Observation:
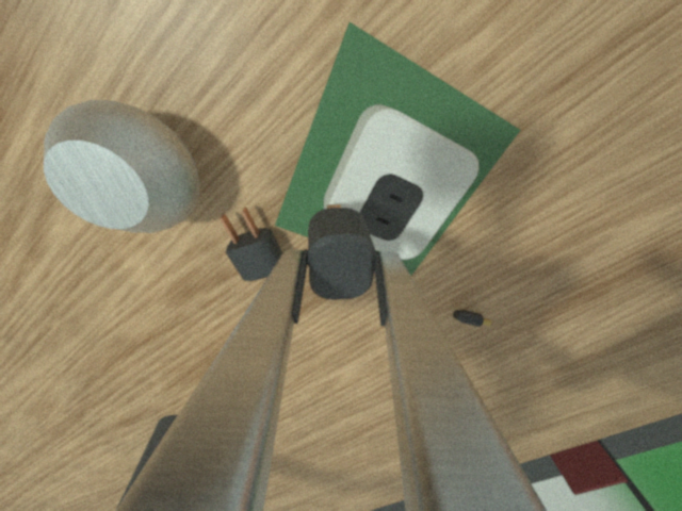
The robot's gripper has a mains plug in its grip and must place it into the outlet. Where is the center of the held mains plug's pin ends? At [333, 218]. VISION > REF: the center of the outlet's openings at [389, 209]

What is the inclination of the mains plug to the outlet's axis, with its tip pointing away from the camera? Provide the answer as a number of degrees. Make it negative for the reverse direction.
-2
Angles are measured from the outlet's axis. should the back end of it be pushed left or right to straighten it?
left
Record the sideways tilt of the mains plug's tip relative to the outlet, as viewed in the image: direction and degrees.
Left, 2°
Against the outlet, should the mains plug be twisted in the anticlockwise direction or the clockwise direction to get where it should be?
clockwise
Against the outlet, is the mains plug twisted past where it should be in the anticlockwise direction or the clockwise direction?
anticlockwise
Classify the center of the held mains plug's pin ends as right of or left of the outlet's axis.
Left
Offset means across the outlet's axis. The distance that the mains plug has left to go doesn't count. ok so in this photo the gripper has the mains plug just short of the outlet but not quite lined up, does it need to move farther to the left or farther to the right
farther to the right
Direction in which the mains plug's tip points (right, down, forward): [-0.09, -0.56, 0.82]
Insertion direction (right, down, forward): [-0.06, -0.55, 0.83]
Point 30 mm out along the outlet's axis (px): [405, 241]
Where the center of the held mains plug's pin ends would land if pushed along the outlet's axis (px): [333, 213]
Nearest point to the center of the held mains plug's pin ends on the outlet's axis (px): [391, 214]
